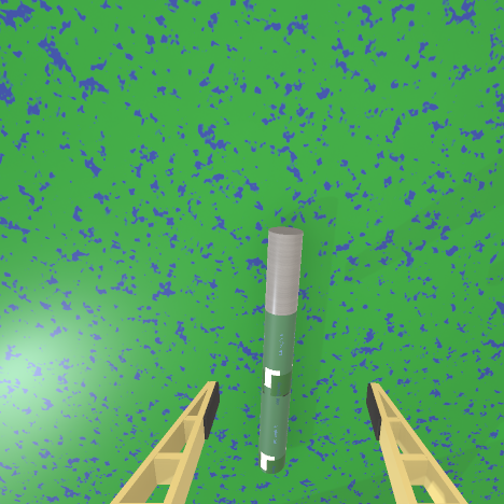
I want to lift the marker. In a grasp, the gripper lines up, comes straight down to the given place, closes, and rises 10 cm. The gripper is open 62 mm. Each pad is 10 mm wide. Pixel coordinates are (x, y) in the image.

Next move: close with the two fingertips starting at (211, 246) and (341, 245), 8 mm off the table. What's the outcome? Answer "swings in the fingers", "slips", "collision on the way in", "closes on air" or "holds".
holds
